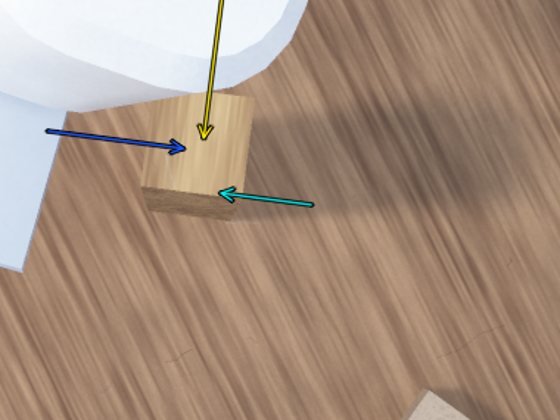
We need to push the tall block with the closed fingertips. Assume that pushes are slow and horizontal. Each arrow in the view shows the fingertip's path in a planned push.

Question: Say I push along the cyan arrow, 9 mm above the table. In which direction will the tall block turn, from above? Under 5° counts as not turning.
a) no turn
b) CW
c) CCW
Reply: b
